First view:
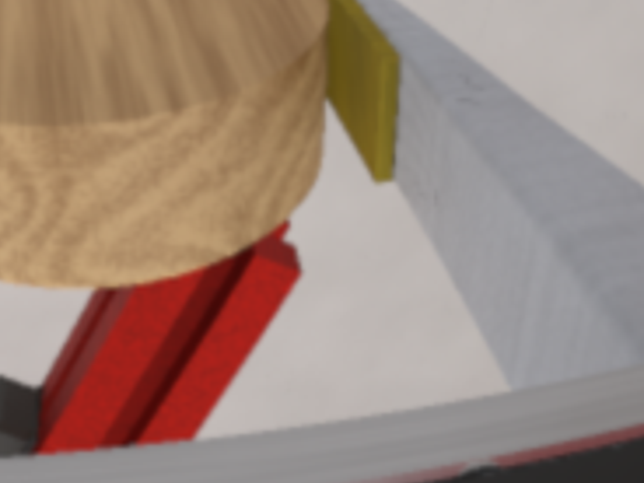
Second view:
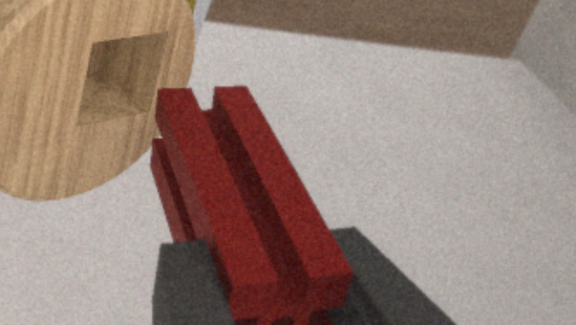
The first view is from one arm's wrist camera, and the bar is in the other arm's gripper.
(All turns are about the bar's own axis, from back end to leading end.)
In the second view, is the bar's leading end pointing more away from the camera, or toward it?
away

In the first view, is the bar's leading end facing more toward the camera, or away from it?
toward
